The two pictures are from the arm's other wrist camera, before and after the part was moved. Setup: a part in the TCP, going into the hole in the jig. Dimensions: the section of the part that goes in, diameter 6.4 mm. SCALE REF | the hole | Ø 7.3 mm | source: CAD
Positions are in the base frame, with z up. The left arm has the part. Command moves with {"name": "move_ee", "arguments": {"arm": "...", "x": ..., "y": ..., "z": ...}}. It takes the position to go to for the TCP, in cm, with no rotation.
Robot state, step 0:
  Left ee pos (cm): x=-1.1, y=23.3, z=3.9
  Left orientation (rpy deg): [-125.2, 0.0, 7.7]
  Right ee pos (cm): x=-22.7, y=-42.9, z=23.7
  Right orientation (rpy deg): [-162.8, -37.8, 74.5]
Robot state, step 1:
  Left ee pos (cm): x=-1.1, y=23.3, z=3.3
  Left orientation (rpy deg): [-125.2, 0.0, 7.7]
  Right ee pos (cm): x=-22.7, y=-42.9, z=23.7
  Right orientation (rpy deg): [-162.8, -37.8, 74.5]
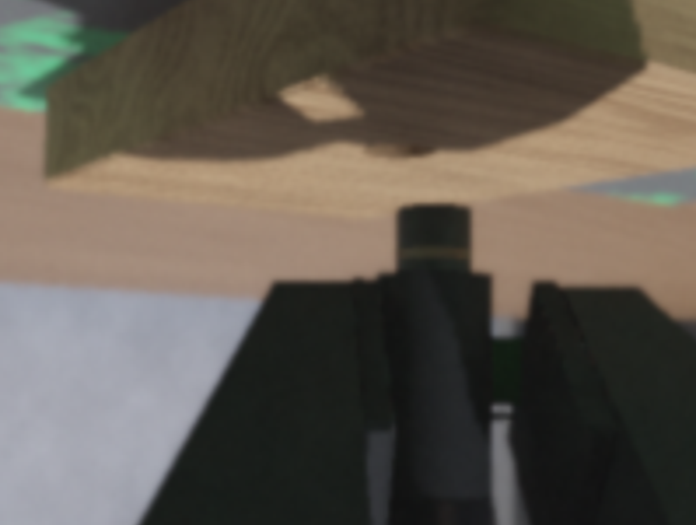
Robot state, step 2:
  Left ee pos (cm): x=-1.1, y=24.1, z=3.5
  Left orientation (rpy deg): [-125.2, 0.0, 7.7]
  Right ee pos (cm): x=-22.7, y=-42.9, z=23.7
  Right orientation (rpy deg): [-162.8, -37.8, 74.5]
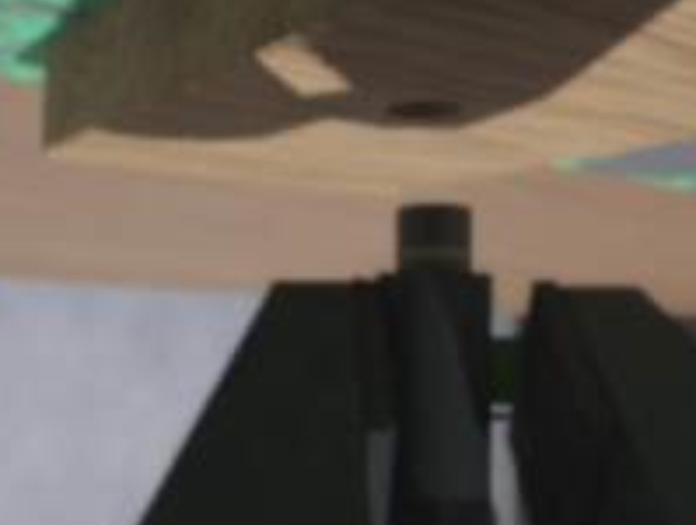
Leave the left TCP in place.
{"name": "move_ee", "arguments": {"arm": "left", "x": -1.1, "y": 24.1, "z": 3.5}}

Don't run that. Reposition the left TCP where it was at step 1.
{"name": "move_ee", "arguments": {"arm": "left", "x": -1.1, "y": 23.3, "z": 3.3}}
